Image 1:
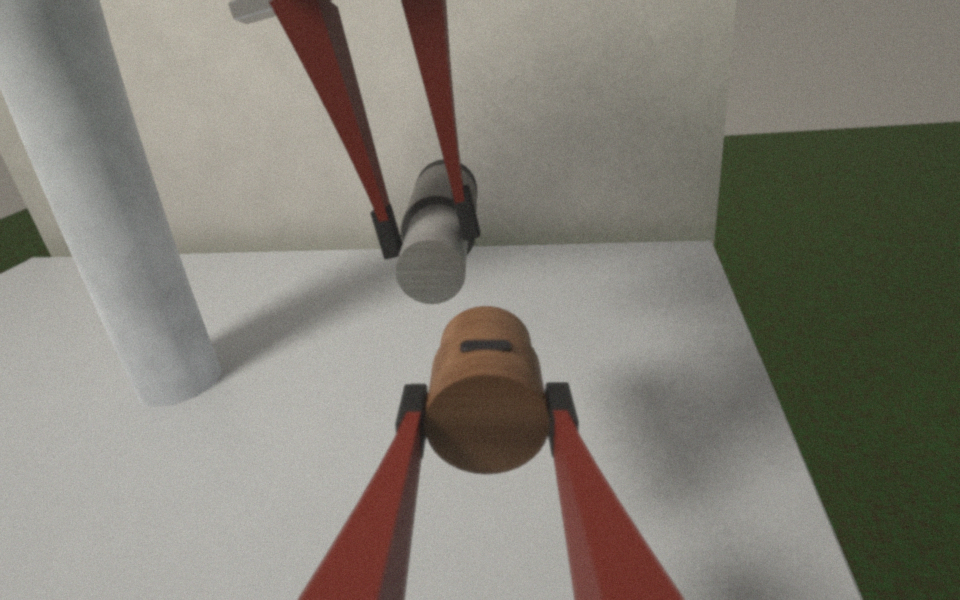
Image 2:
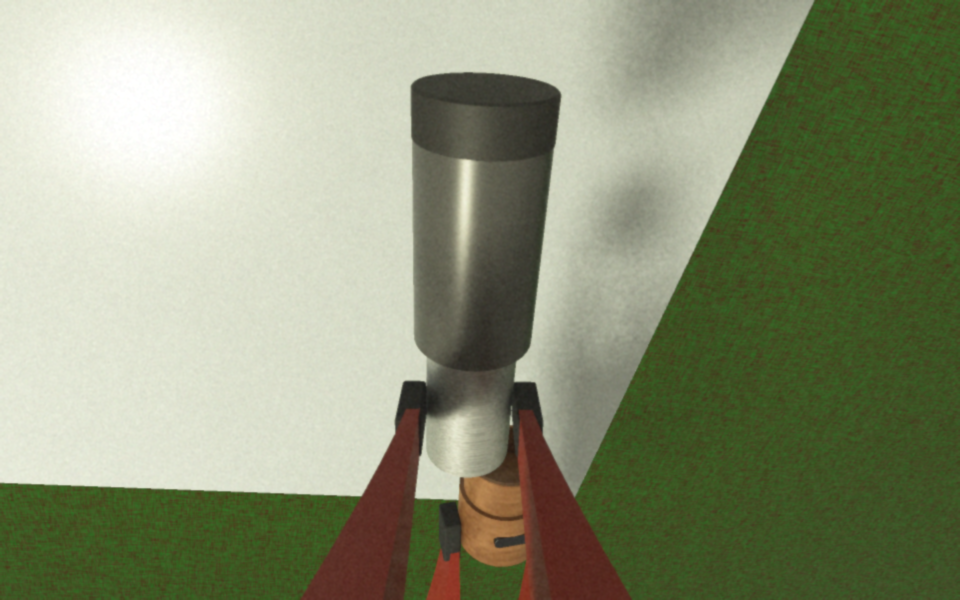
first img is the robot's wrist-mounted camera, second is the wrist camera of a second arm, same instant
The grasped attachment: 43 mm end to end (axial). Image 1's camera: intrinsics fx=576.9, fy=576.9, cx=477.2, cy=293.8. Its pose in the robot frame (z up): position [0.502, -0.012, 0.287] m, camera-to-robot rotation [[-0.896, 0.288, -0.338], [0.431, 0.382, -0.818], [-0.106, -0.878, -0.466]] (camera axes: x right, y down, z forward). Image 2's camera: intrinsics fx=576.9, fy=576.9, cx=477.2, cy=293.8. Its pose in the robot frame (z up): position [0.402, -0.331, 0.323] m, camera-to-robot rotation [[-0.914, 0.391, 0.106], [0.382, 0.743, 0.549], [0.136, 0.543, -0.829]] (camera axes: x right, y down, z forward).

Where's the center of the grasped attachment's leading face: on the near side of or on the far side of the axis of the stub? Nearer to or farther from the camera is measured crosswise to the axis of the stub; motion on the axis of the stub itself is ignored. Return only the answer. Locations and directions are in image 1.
far side
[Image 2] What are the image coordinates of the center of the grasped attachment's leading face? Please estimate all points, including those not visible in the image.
[506, 453]
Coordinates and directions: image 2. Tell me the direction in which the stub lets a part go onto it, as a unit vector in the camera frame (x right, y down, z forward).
[0.05, -0.86, -0.51]
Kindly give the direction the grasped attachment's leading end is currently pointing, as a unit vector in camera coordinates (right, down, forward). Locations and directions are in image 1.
[0.01, -0.44, 0.90]
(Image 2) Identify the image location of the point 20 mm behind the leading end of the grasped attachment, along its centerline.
[503, 489]
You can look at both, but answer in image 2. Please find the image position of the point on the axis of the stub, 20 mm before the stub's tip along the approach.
[464, 488]
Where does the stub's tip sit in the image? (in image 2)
[466, 445]
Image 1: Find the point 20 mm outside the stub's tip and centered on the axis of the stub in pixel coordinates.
[426, 297]
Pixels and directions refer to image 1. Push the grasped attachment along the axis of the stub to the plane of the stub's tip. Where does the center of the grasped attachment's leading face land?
[485, 312]
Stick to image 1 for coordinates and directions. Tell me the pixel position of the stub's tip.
[430, 273]
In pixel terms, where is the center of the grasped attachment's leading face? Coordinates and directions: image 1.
[485, 345]
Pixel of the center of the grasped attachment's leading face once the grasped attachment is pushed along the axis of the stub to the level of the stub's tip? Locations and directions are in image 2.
[512, 403]
